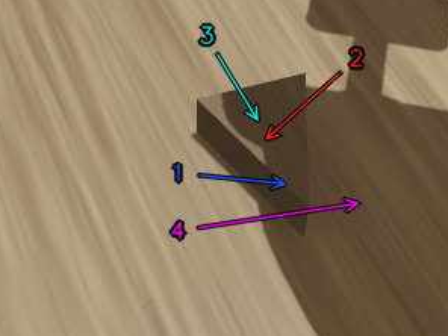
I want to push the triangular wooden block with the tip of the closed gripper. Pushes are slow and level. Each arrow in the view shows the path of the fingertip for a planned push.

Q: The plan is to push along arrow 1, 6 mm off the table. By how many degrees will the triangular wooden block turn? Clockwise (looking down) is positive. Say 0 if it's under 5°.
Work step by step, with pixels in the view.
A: The push goes from [199, 175] to [284, 183].
In the view, it goes mostly right.
The center of mass is at [268, 139]. Projected to the push's height, it's at [267, 146].
The push's line passes below the center of mass.
Pushing right, below the center of mass, turns it counterclockwise.
Answer: -31
